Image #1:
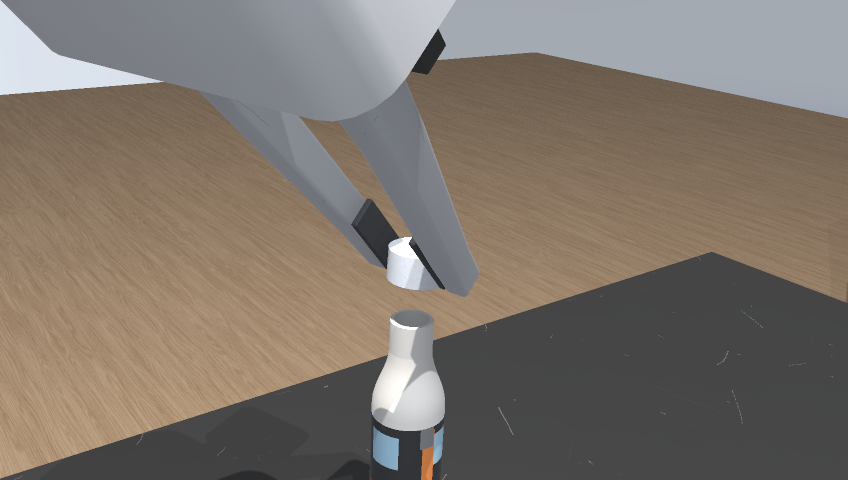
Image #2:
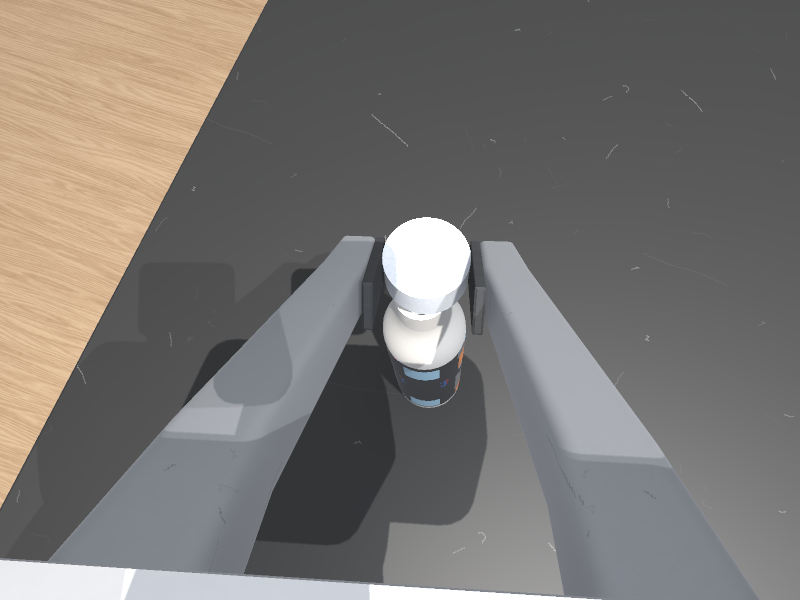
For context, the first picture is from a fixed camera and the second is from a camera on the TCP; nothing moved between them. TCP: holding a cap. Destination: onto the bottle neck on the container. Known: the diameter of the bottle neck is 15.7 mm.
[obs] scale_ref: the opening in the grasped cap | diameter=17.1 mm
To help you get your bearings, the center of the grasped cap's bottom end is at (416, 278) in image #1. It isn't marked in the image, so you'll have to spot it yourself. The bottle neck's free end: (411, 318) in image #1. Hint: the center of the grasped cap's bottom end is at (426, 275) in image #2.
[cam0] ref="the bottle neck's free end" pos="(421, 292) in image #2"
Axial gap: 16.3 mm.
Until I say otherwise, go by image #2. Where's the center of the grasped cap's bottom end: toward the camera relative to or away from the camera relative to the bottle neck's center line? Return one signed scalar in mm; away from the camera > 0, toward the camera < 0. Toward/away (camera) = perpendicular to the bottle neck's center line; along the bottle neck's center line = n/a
-1.0
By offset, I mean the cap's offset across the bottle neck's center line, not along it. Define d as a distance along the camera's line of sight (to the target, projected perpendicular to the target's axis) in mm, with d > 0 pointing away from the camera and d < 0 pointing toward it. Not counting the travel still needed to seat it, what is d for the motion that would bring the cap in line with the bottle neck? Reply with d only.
1.0
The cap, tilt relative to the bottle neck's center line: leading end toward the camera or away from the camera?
Toward
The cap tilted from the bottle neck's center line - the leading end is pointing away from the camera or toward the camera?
Toward
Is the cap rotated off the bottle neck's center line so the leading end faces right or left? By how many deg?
Left, 1°
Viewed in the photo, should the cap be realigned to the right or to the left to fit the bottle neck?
Left
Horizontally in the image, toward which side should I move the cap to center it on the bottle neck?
The left.
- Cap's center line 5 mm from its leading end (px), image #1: (417, 265)
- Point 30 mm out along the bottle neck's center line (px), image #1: (415, 240)
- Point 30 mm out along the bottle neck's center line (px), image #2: (417, 251)
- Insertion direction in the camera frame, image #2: [0.06, 0.31, 0.95]
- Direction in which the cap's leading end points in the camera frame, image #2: [0.04, 0.34, 0.94]
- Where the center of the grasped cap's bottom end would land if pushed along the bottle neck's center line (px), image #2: (427, 295)
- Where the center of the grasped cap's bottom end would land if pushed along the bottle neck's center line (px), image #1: (414, 320)
